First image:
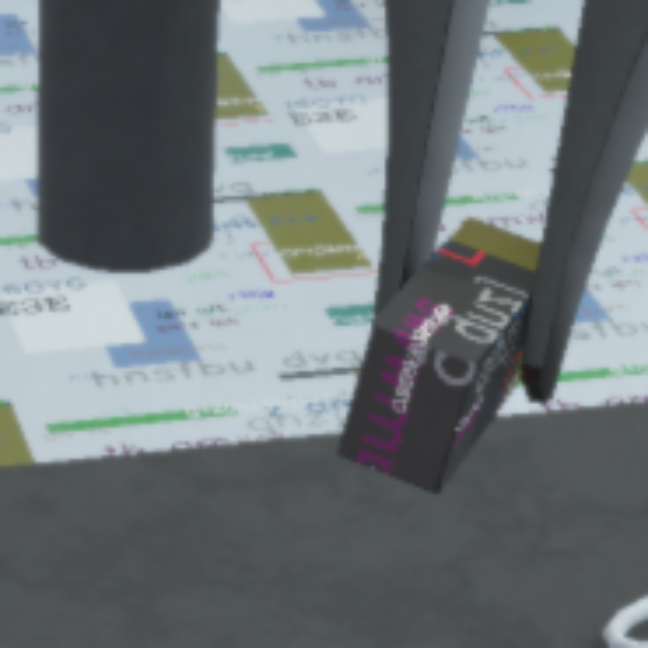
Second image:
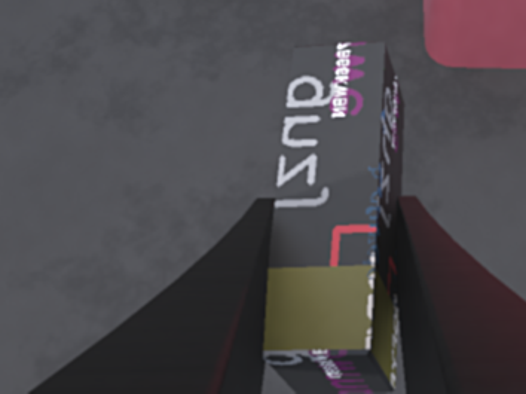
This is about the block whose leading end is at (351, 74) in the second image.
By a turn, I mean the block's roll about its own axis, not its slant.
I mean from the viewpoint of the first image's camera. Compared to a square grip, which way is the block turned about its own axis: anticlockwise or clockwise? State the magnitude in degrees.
Clockwise, 12 deg
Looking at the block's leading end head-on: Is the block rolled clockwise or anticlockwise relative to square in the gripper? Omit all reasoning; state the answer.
Clockwise
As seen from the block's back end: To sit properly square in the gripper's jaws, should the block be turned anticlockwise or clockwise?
Clockwise
